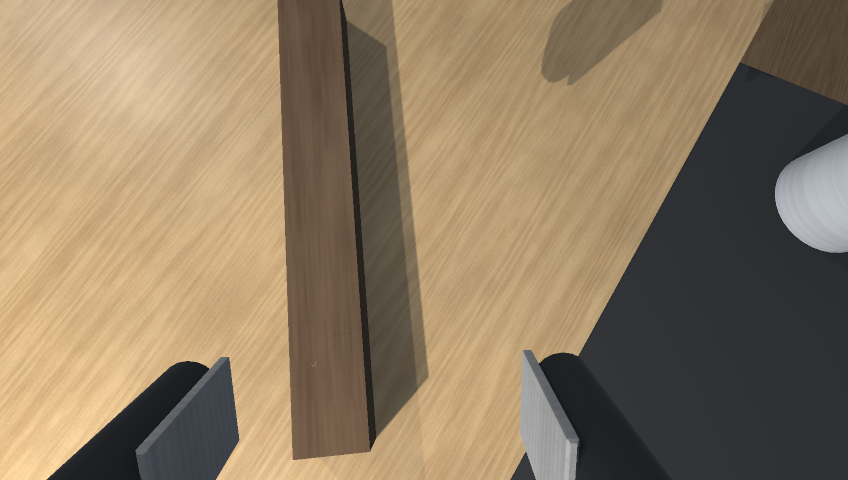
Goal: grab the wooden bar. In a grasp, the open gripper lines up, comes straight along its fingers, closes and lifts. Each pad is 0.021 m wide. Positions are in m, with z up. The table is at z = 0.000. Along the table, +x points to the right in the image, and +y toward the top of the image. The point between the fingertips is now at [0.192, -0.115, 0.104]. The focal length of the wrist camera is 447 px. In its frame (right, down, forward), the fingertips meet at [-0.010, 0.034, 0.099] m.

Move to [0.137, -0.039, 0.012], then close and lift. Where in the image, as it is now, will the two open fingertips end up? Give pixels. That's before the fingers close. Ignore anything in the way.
[212, 198] and [350, 195]

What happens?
A finger hits the wooden bar on the way in.

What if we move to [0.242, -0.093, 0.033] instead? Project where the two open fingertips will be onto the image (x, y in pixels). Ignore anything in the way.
[444, 316] and [606, 312]

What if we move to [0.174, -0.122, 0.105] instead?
[149, 434] and [441, 427]
